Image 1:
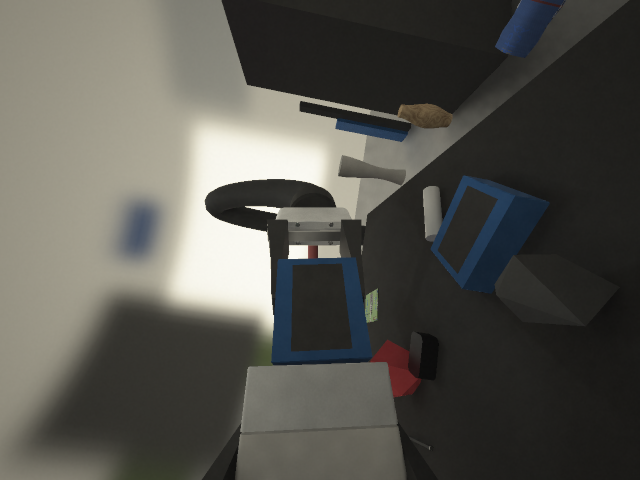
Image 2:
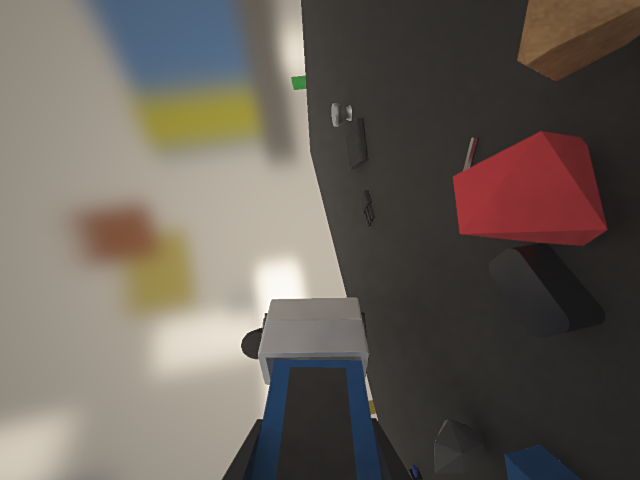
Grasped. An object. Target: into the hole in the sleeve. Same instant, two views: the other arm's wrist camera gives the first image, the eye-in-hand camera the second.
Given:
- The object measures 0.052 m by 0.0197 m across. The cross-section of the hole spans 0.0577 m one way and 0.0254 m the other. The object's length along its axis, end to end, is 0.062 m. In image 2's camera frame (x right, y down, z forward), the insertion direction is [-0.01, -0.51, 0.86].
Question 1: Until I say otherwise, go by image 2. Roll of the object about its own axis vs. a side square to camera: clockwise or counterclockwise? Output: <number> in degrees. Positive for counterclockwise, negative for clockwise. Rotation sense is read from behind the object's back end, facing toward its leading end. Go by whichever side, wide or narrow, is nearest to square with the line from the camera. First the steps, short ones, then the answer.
Across its leading end, its midline runs from [276, 369] to [359, 370]
Square to the camera, that would run from [276, 369] to [359, 370]
So it's rolled about 0°
So: 0

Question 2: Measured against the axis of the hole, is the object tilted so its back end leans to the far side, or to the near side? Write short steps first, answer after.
Leading end at [318, 369]
30 mm back along its center line: [317, 426]
If it were straight, that would be at [318, 428]
The difference has a component of 1.6 px to the near side
At about 0.91 px/mm, that's 1.6 / 0.91 = 1.8 mm
Its back end leans asin(1.8 / 30) = 3° that way, so its leading end points to the far side
So: near side

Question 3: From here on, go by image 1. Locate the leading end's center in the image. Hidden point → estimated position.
[321, 364]

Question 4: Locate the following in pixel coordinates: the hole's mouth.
[317, 367]

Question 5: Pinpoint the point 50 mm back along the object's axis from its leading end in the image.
[317, 281]

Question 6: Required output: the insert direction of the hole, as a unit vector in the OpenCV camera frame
[0.04, 0.83, -0.55]

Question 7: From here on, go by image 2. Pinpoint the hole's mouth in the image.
[314, 369]

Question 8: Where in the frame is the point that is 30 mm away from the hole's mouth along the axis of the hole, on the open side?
[313, 426]

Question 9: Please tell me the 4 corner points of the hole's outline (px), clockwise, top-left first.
[265, 357], [361, 356], [358, 380], [270, 381]

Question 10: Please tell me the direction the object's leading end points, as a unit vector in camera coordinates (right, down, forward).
[0.00, -0.45, 0.89]

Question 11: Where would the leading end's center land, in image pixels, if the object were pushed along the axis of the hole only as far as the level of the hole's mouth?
[318, 367]

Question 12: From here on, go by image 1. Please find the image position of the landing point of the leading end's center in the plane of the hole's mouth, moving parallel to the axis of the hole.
[321, 367]

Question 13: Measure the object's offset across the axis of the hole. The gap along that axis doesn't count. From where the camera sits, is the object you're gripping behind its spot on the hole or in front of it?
Behind

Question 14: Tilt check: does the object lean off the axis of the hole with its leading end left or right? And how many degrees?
right, 1 degree
